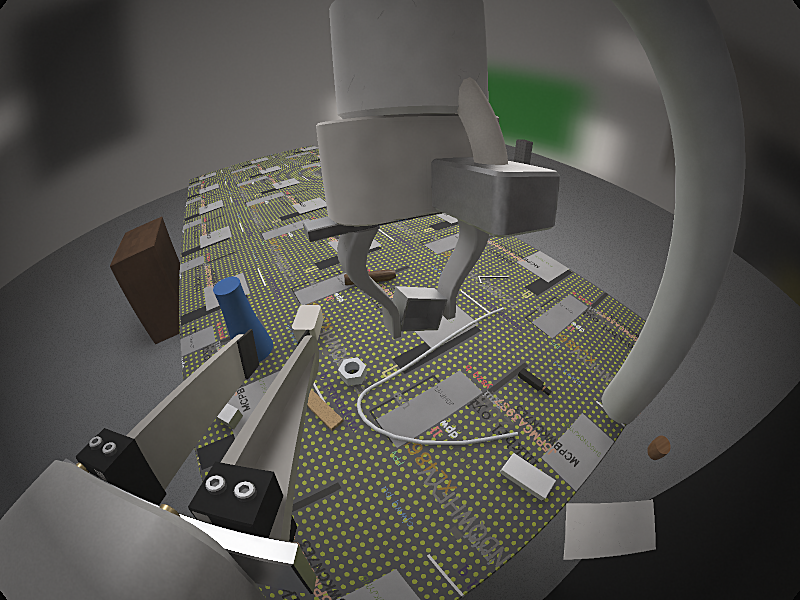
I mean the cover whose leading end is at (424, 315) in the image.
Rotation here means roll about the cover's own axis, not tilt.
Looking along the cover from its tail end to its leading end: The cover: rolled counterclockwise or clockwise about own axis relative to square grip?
counterclockwise
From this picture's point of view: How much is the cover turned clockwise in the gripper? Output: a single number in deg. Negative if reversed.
+19.4
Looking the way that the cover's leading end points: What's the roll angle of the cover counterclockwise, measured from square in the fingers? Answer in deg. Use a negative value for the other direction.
+19.4
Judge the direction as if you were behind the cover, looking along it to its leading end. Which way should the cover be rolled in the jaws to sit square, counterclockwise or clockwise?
clockwise
